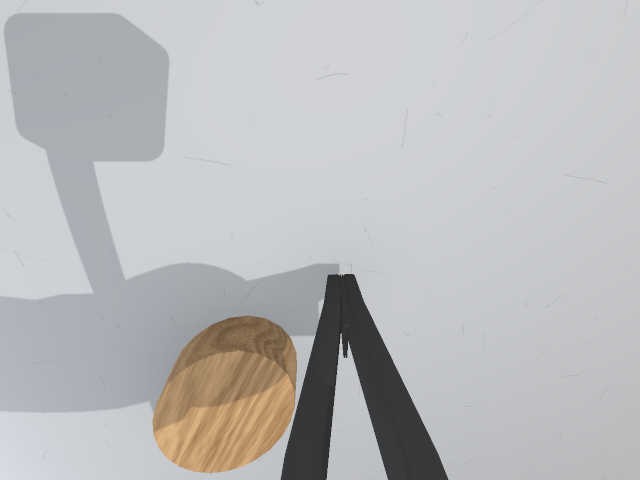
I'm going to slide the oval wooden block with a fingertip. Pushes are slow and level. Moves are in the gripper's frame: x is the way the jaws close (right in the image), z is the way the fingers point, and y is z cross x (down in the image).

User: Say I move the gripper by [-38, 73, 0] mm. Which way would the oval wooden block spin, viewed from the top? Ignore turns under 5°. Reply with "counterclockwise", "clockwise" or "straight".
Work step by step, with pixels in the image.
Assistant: The push goes from [340, 290] to [271, 391].
In the image, it goes mostly down.
The center of mass is at [226, 401].
The push's line passes right of the center of mass.
Pushing down, right of the center of mass, turns it clockwise.
Answer: clockwise

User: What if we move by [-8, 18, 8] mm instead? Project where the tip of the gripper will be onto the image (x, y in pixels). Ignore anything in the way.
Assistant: [322, 307]

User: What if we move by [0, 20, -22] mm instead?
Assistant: [343, 358]

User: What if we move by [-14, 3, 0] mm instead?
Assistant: [310, 295]

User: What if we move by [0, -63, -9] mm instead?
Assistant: [346, 162]

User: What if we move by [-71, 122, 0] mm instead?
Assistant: [226, 440]
